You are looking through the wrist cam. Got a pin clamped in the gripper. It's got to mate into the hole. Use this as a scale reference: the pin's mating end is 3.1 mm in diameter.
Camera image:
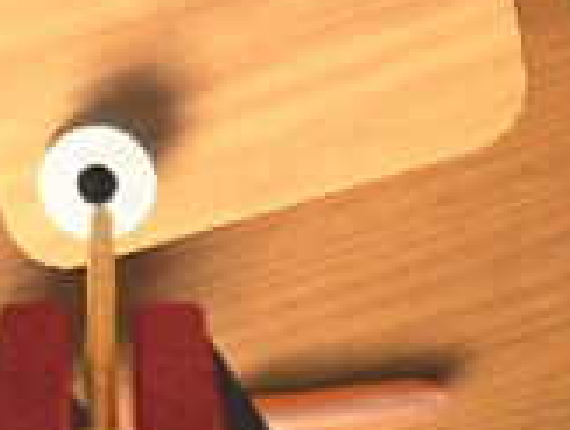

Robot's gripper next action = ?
Swing the pin's back end 2° to the left and 2° nearer to the camera, pivoting on its leading end. Move the pin 0.9 mm nearer to the camera. Then push it straight in.
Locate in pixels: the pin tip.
(101, 205)
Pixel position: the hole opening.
(97, 184)
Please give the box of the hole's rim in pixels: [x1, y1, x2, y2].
[76, 164, 118, 204]
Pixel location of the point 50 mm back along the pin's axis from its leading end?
(101, 395)
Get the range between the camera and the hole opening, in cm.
16.9 cm
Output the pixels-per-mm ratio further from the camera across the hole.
7.3
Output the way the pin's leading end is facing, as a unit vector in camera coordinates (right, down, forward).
[0.00, -0.49, 0.87]
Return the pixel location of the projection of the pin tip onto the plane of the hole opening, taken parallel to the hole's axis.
(102, 192)
